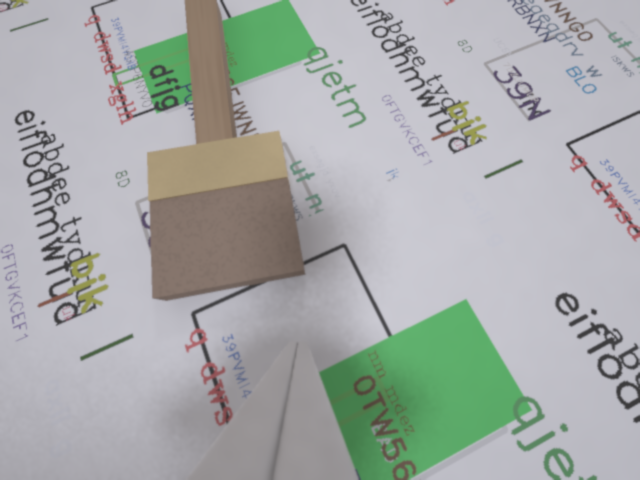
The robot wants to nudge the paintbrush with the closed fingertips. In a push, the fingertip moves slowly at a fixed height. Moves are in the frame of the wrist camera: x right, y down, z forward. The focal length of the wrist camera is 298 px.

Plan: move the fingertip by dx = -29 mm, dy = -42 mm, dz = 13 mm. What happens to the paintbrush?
It slides along with almost no turn.
